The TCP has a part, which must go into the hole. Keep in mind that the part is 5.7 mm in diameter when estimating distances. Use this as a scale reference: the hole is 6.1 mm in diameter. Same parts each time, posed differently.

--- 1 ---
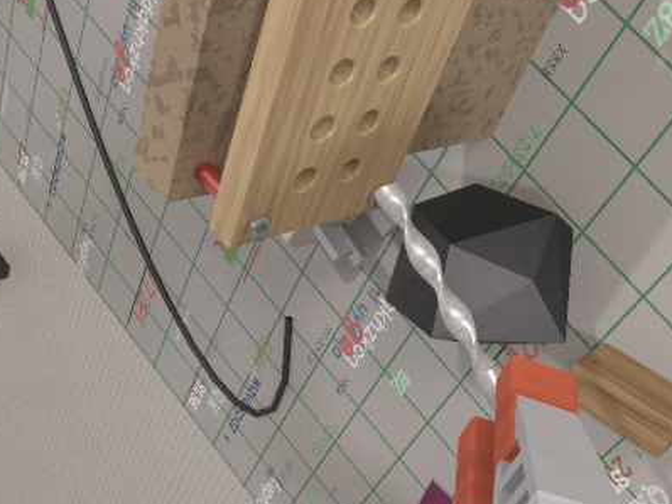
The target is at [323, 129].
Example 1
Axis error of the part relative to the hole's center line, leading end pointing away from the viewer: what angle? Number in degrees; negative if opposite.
-13

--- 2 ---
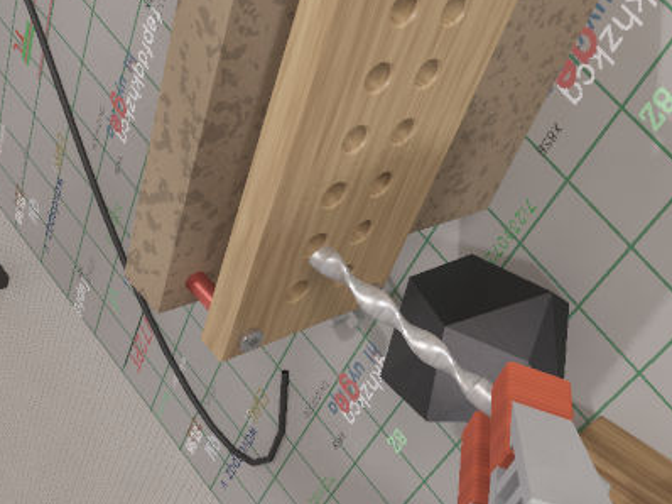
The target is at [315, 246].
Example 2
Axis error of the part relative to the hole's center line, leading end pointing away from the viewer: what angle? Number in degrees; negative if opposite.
-11

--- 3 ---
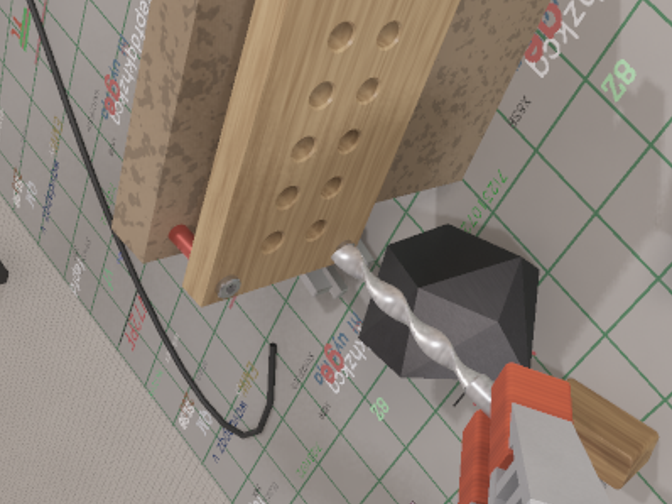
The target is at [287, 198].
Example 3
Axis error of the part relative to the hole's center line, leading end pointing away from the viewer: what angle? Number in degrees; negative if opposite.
0

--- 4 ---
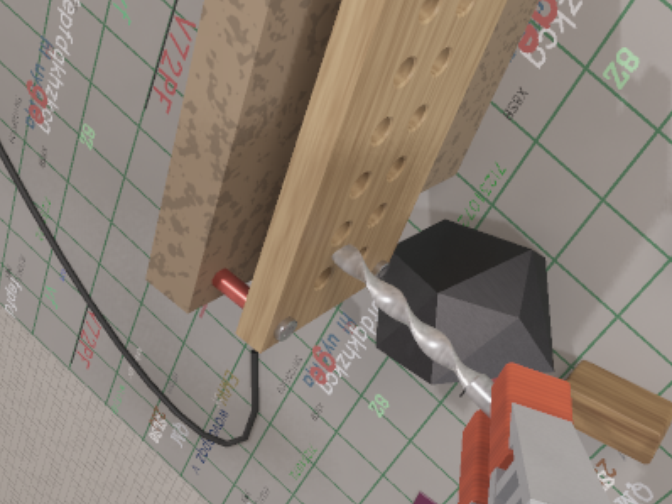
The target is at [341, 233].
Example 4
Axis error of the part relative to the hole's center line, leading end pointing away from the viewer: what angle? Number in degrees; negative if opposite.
7

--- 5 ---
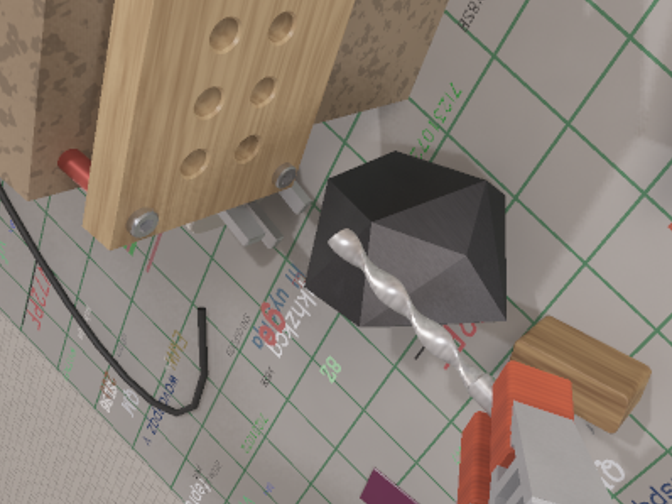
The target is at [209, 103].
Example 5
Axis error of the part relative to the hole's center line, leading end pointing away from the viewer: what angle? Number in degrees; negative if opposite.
-3
